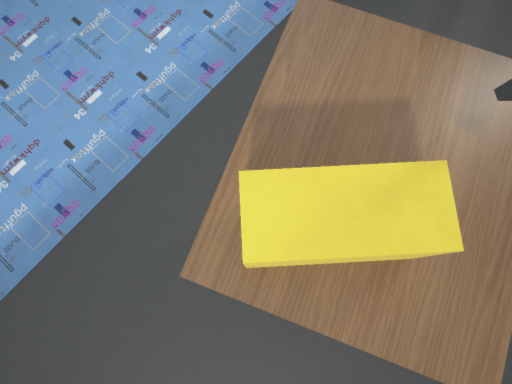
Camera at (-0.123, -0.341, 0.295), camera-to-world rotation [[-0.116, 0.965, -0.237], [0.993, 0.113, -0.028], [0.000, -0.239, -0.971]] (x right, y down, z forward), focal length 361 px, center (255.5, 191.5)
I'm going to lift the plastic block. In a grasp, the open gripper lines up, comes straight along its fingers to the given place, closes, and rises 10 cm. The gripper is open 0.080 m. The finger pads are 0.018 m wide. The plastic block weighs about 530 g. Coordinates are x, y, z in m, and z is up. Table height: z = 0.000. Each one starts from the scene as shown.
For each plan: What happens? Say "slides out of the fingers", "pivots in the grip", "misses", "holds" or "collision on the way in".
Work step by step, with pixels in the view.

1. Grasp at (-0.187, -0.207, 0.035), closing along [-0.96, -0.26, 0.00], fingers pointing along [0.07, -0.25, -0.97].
Open fingertips: (434, 161) and (464, 268)
Their height above the table: 0.035 m
Way in: clear.
Between the pads: nothing. They close 0.010 m to the side of it.
Answer: misses

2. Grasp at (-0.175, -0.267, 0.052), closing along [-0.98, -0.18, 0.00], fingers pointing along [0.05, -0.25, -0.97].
Open fingertips: (364, 160) and (381, 275)
Their height above the table: 0.052 m
Way in: clear.
The fingers overlap it by 0.031 m from their tips.
Width at the pads: 0.056 m
Once gripped, the pads press on it head-on.
Weight: about 530 g
Center of mass: (334, 220)
The pads can hold that.
Answer: holds

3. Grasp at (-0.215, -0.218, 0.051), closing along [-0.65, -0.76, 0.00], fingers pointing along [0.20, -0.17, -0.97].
Open fingertips: (401, 130) and (488, 209)
Their height above the table: 0.051 m
Way in: clear.
Between the pads: nothing. They close 0.005 m to the side of it.
Answer: misses
